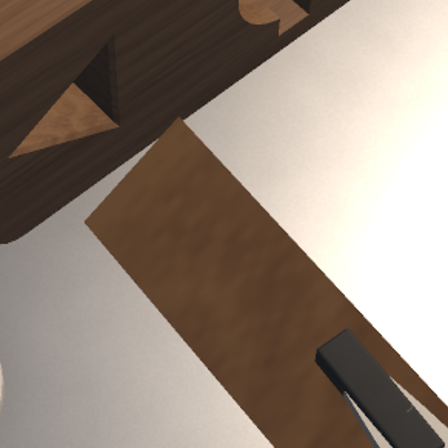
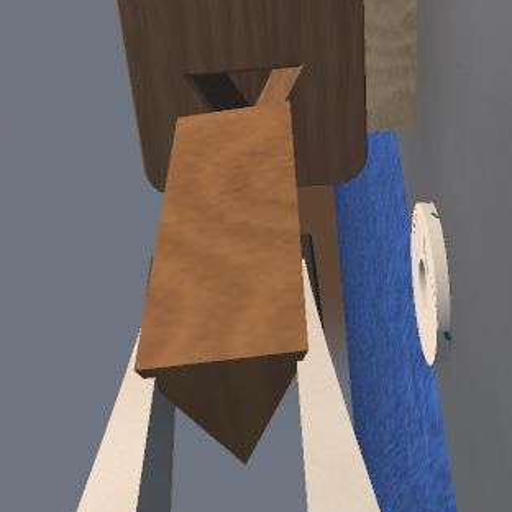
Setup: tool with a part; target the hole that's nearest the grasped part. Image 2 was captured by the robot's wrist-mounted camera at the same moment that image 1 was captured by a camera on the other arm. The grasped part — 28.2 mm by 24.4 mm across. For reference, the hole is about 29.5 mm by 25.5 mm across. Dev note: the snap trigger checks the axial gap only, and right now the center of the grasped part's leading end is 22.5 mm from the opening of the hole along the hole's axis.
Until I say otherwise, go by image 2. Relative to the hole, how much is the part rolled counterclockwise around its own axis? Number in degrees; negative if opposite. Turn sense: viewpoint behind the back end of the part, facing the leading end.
4

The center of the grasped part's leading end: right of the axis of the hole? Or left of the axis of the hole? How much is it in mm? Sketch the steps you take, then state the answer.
Leading end at [238, 138], hole at [245, 102]
Gap along the axis ≈ 22.5 mm
Pushed straight in, it lands at [240, 105]
Its miss has a component of 4.9 px left
Scale that way ≈ 3.65 px/mm
Offset = 4.9 / 3.65 = 1.3 mm
Final answer: left, 1.3 mm

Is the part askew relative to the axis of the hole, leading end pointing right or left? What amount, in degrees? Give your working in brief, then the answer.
Leading end at [238, 138]
50 mm back along its center line: [234, 251]
If it were straight, that would be at [232, 239]
The difference has a component of 3.0 px right
At about 4.92 px/mm, that's 3.0 / 4.92 = 0.6 mm
Its back end leans asin(0.6 / 50) = 1° that way, so its leading end points left
Final answer: left, 1°

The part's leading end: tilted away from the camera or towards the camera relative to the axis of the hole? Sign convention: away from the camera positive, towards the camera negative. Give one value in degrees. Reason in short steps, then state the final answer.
Leading end at [238, 138]
50 mm back along its center line: [234, 251]
If it were straight, that would be at [232, 239]
The difference has a component of 12.0 px away from the camera
At about 4.22 px/mm, that's 12.0 / 4.22 = 2.8 mm
Its back end leans asin(2.8 / 50) = 3° that way, so its leading end points towards the camera
Final answer: -3

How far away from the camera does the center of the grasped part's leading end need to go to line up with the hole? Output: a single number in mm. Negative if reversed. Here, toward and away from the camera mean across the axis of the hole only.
-0.8
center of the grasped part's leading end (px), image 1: [150, 175]
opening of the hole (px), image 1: [81, 107]
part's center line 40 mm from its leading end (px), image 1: [279, 320]
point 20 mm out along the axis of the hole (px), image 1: [144, 169]
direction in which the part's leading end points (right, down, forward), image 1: [-0.61, -0.69, 0.39]
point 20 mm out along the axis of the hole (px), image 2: [244, 131]
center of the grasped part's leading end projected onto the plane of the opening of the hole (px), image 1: [78, 105]
